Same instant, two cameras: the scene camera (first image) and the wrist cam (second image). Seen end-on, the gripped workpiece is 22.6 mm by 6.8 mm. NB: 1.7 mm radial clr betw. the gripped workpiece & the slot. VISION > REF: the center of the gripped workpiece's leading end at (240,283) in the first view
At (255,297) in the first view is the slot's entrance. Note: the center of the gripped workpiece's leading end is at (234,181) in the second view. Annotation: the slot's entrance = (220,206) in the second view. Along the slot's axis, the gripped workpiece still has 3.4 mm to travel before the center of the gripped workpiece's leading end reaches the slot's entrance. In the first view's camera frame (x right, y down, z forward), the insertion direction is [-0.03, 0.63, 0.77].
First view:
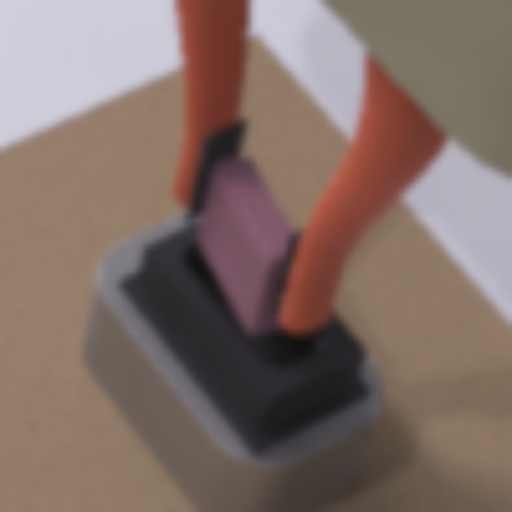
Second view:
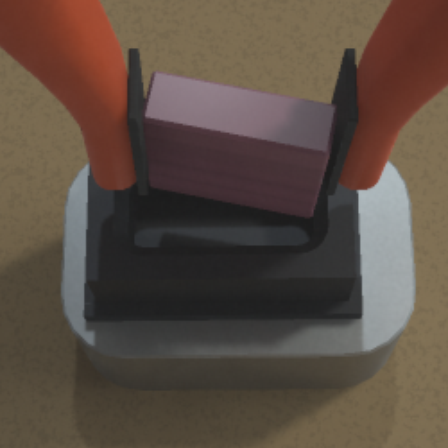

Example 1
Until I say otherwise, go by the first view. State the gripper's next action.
Swing the gripped workpiece's rear end 2° to the near side, pivoting on its leading end. Twist it 12° counterclockwise, as seen from its rear end. Shift the gripped workpiece 3.1 mm right. Then guide it straight in.
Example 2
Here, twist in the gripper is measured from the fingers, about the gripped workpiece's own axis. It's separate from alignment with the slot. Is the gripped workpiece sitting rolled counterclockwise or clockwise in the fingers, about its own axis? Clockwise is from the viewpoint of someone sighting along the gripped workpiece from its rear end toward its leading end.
clockwise
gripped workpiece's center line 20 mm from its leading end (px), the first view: (258,212)
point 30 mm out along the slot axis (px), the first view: (285,196)
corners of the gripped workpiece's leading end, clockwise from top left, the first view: (199,240), (229,233), (282,327), (251,335)
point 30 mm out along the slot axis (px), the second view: (213,109)
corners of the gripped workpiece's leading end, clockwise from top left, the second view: (162,146), (316,176), (308,215), (153,185)
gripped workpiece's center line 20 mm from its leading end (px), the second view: (239,118)
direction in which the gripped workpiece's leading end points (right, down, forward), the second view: [0.00, 0.27, 0.96]
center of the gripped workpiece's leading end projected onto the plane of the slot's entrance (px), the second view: (235,190)
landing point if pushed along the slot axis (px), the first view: (237,294)
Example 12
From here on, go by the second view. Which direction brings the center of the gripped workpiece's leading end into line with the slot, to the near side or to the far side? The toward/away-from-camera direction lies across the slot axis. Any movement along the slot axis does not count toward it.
near side
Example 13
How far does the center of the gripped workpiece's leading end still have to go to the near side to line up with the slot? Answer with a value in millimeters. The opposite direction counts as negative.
2.3
